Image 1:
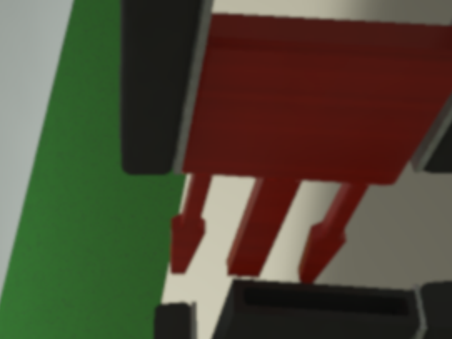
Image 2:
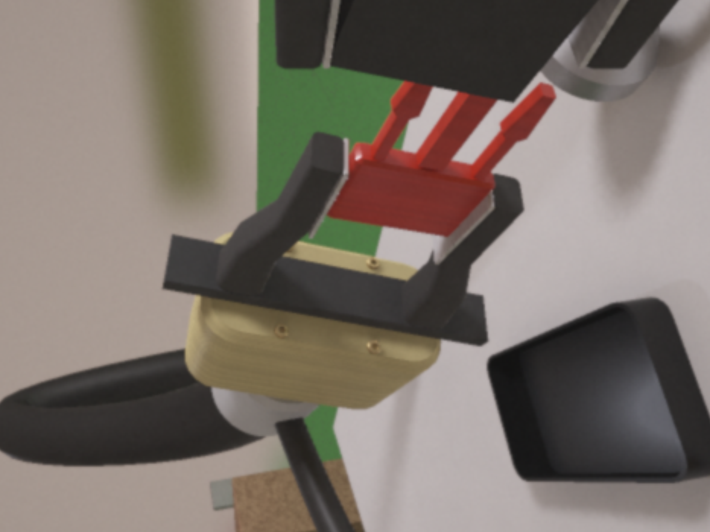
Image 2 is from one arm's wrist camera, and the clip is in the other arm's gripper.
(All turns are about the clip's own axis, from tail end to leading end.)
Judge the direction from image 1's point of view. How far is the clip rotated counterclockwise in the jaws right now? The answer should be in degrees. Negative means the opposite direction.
-4
